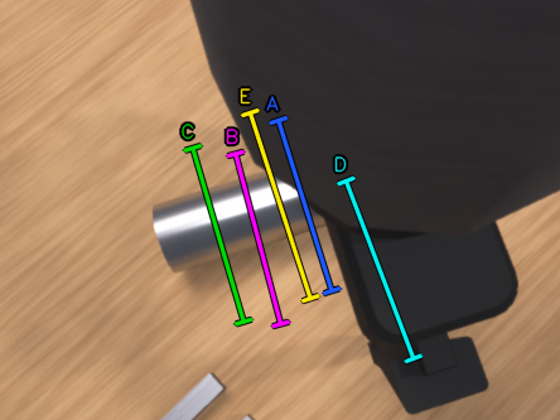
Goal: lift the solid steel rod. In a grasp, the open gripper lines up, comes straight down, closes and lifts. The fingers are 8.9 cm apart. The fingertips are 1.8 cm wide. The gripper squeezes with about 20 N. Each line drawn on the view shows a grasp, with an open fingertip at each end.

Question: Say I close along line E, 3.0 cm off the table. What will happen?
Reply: It slips out of the fingers as they lift.
